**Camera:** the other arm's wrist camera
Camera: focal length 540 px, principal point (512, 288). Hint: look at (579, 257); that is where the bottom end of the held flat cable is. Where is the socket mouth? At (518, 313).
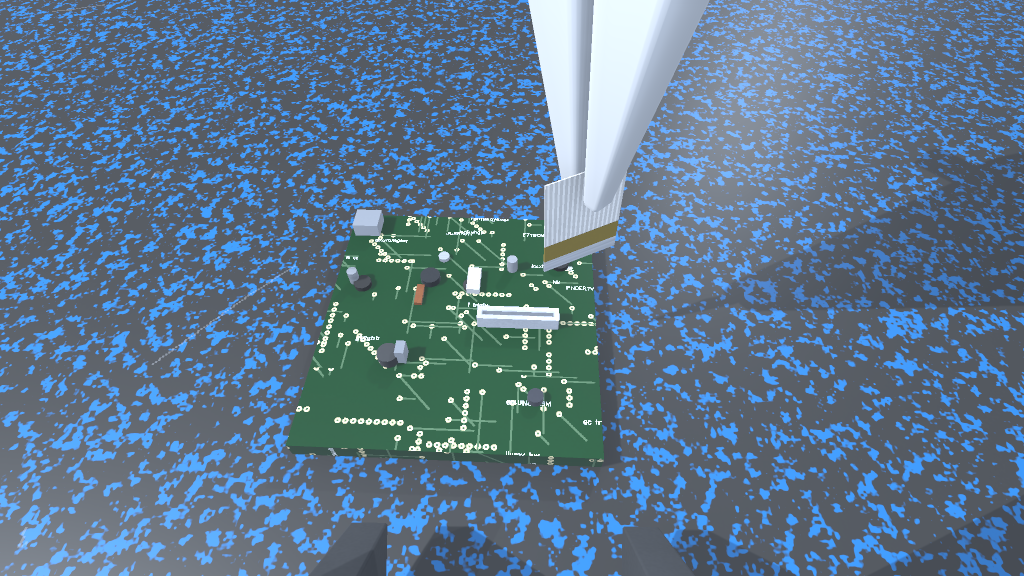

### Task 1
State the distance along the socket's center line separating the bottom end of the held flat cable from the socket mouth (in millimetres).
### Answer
27.6
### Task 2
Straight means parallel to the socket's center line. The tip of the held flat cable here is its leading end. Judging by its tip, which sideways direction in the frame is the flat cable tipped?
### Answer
Right
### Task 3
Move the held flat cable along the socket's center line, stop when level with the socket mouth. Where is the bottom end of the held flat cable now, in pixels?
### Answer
(571, 315)
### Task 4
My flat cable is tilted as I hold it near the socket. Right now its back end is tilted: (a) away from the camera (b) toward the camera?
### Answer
b
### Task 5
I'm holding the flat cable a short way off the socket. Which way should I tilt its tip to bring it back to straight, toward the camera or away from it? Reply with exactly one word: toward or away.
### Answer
toward
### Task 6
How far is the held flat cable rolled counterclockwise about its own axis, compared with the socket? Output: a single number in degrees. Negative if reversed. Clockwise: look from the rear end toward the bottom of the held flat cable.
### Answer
26
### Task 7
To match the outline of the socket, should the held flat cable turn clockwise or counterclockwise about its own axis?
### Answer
Clockwise
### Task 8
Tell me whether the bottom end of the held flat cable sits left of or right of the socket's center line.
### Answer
Right
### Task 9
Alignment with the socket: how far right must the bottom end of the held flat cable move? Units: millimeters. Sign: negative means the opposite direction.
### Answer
-16.6
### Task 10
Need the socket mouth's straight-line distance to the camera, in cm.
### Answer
16.9 cm
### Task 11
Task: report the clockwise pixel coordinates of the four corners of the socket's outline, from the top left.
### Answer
(482, 310), (553, 312), (553, 316), (482, 313)
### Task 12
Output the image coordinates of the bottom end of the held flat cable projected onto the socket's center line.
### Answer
(518, 254)
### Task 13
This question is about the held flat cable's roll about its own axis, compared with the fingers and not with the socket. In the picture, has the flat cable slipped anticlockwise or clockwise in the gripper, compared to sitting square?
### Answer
clockwise
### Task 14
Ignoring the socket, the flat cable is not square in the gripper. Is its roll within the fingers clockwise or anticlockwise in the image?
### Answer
Clockwise
